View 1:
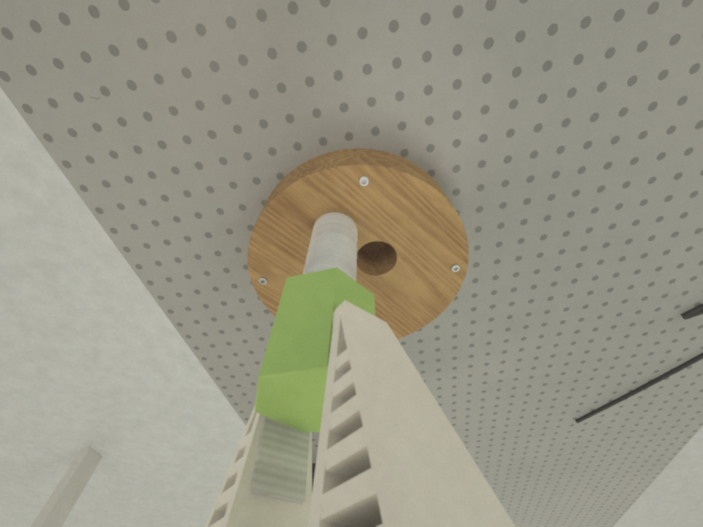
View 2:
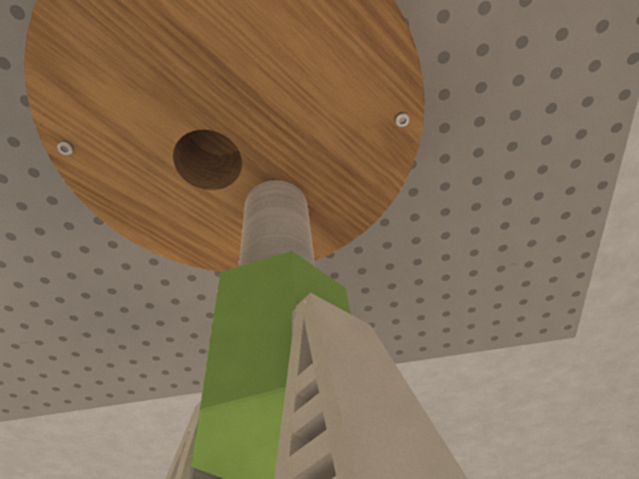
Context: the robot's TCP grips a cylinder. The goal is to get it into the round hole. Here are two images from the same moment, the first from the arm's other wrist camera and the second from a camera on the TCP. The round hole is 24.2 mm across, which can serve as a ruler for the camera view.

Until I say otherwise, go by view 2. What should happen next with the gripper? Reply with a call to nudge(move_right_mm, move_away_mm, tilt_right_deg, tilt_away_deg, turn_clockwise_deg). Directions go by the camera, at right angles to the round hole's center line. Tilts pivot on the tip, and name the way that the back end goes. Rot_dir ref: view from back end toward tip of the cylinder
nudge(-27.1, -13.3, -2, 4, 0)
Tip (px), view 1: (335, 231)
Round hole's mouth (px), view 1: (376, 258)
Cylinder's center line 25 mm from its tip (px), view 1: (331, 260)
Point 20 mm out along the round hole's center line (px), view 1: (379, 280)
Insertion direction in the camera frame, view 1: [-0.02, -0.57, 0.82]
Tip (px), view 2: (276, 208)
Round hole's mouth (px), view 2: (207, 161)
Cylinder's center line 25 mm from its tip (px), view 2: (276, 246)
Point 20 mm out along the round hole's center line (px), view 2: (198, 191)
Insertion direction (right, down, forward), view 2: [-0.04, -0.62, 0.78]
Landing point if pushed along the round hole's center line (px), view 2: (276, 205)
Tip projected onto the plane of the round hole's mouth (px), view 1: (335, 229)
